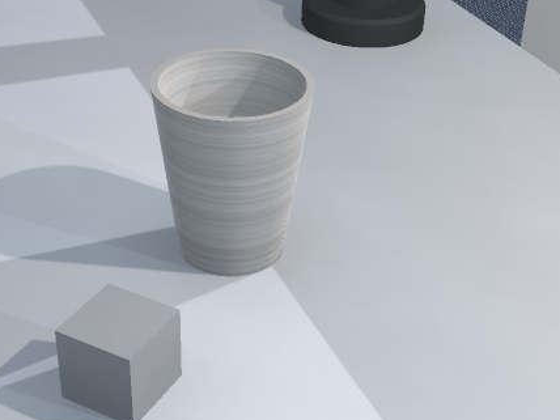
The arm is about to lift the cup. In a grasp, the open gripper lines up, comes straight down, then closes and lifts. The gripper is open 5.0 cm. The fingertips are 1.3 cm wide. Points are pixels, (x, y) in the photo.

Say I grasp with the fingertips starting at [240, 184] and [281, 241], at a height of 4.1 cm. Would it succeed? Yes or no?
Yes
